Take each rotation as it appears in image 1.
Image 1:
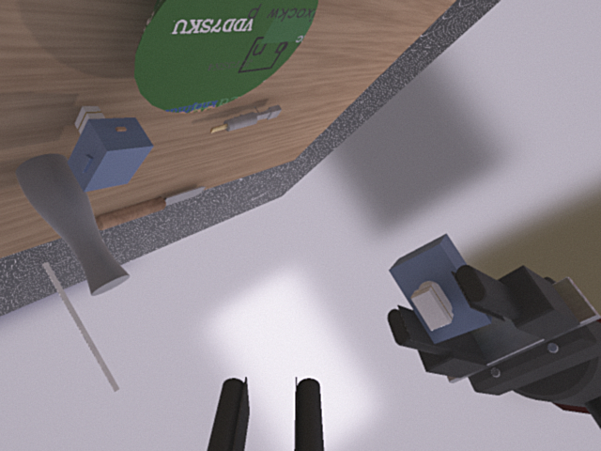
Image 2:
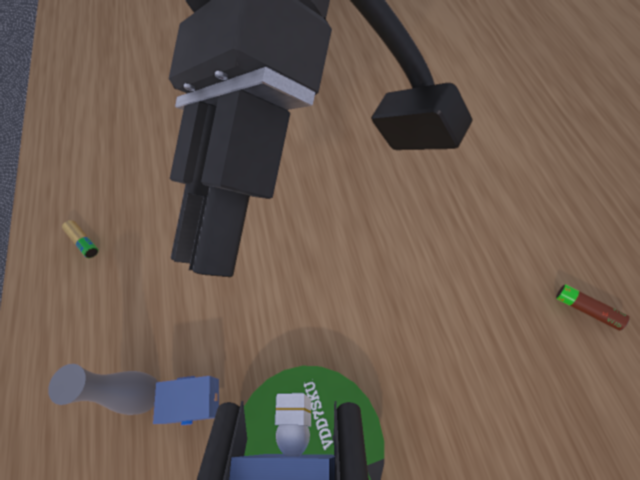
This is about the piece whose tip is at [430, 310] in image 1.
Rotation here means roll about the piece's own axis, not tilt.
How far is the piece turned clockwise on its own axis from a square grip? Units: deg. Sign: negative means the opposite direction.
7
